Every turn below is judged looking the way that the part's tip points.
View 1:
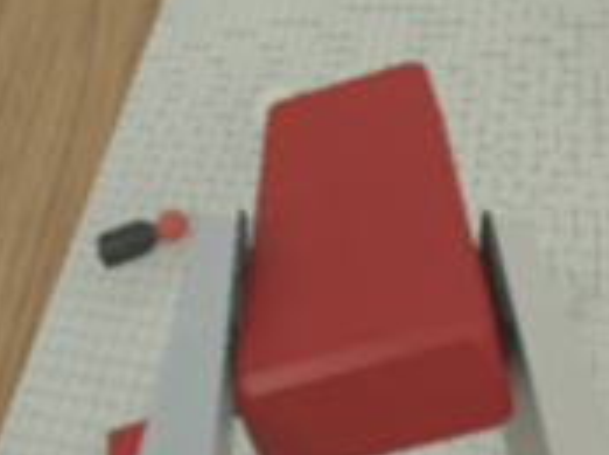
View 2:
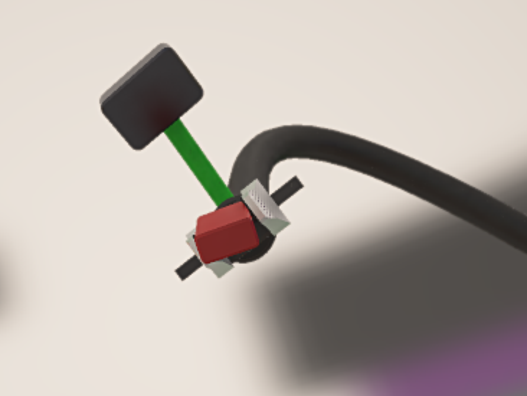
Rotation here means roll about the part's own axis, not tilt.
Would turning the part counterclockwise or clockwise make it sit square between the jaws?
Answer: Clockwise
